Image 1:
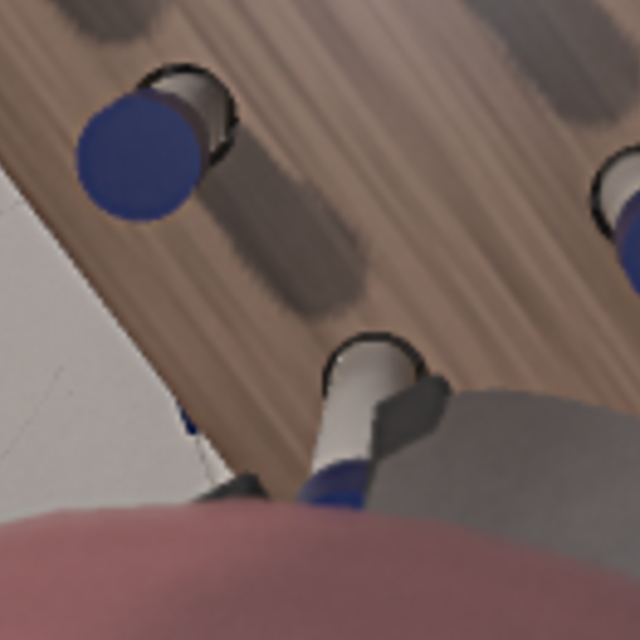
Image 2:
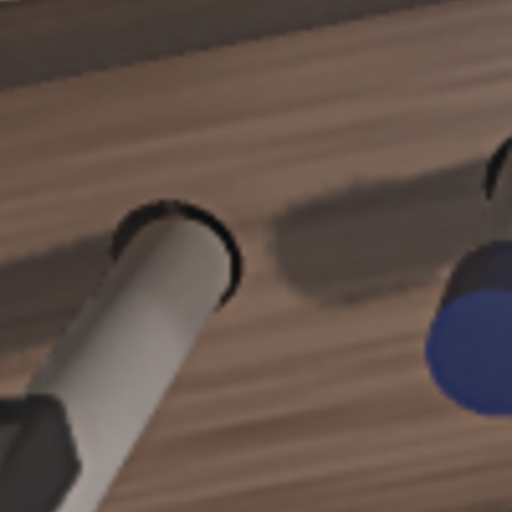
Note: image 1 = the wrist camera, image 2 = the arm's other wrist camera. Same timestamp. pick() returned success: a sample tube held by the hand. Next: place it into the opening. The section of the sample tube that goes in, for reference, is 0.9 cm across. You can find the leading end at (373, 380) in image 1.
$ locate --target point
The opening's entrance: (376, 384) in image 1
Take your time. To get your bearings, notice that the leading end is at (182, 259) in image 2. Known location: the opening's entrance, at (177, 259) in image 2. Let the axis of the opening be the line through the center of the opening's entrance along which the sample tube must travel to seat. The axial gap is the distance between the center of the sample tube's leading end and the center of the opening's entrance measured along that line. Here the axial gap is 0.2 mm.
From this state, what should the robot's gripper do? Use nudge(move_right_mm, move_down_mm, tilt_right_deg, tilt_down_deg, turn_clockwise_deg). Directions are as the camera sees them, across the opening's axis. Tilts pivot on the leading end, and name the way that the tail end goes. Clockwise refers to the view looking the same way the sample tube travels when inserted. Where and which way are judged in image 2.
nudge(-0.6, 0.1, 0, 0, 0)
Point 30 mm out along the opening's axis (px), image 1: (368, 464)
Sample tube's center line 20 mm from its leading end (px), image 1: (367, 430)
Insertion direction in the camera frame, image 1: [-0.03, -0.19, 0.98]
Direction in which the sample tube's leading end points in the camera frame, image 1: [-0.03, -0.19, 0.98]
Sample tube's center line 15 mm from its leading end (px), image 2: (132, 336)
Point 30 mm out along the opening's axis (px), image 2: (66, 426)
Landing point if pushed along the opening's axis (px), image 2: (183, 258)
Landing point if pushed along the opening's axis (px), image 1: (373, 380)
